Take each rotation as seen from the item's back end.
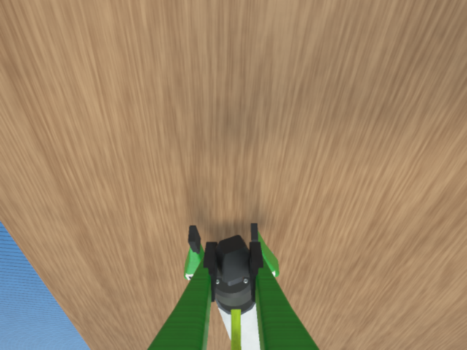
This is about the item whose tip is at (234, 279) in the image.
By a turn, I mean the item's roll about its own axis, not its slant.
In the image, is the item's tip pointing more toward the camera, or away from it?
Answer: Away

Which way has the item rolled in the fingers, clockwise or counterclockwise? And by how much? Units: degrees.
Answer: 21 deg counterclockwise

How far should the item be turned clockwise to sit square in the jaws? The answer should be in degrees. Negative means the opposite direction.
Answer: +21
